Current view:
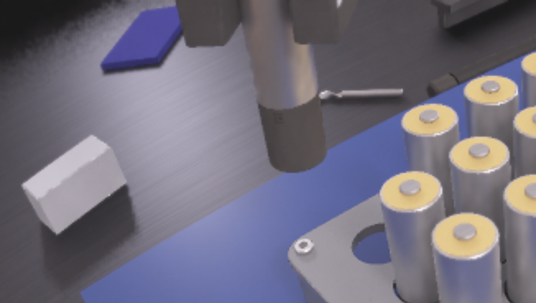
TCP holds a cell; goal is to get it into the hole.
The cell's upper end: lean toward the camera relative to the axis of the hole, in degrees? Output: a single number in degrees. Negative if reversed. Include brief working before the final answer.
If it were straight, the cell would be seen about 55° from end-on
It's seen about 54° from end-on
Its upper end leans 55 - 54 = 1° toward the camera, so its lower end points away from the camera
Answer: 1
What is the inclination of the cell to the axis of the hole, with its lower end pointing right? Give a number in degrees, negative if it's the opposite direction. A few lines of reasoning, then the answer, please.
Lower end at (298, 155)
30 mm back along its center line: (280, 49)
If it were straight, that would be at (271, 50)
The difference has a component of 8.6 px right
At about 4.58 px/mm, that's 8.6 / 4.58 = 1.9 mm
Its upper end leans asin(1.9 / 30) = 4° that way, so its lower end points left
Answer: -4
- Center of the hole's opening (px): (380, 243)
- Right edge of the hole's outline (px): (410, 236)
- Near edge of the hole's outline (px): (386, 263)
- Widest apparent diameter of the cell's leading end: 59 px
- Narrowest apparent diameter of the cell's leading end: 34 px
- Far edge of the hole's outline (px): (375, 224)
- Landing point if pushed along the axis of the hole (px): (323, 250)
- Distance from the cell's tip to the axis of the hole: 15.6 mm
